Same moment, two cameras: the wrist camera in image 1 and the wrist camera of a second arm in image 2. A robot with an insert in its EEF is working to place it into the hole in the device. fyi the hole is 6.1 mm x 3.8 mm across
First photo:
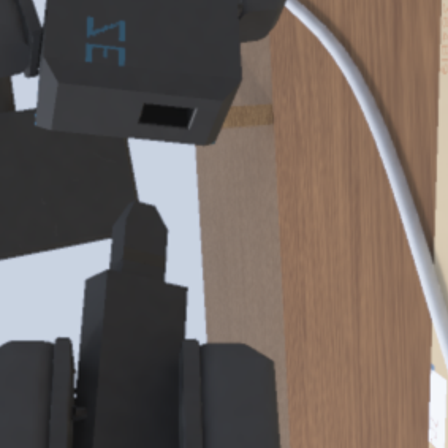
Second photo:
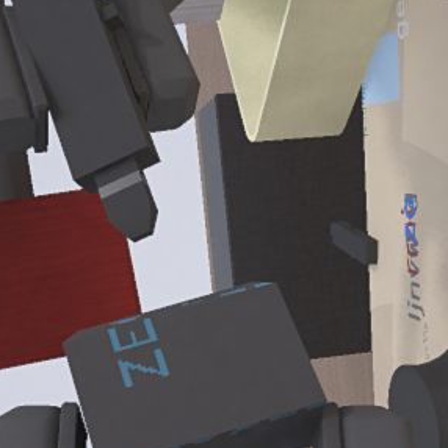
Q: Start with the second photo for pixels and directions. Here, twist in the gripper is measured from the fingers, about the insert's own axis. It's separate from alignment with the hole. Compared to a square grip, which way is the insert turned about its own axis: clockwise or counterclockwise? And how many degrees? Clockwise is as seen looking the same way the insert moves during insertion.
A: Clockwise, 29°

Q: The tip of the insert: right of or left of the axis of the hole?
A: Left

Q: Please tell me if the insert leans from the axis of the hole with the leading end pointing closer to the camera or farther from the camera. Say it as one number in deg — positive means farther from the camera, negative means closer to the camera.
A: 11

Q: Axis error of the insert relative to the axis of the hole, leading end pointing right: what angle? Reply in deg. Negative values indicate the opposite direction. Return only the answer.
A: 0

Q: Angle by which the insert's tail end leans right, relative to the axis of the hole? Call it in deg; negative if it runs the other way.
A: 0

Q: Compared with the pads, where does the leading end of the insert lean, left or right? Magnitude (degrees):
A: Right, 3°

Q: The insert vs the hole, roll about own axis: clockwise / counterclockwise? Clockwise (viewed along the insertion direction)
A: Clockwise
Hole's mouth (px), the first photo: (166, 116)
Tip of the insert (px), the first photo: (142, 204)
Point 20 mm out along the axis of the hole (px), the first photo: (169, 265)
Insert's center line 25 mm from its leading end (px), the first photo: (126, 431)
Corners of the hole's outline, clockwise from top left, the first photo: (144, 103), (195, 109), (188, 128), (138, 123)
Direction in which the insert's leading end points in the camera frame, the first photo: [0.08, -0.95, 0.30]
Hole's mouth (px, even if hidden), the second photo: (200, 319)
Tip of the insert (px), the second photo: (141, 237)
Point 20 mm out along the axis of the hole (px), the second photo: (148, 182)
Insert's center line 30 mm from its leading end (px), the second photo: (67, 31)
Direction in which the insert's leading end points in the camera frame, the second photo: [0.33, 0.90, -0.28]
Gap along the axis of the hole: 12.8 mm
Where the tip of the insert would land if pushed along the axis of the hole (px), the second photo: (174, 328)
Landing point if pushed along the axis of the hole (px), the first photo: (142, 112)
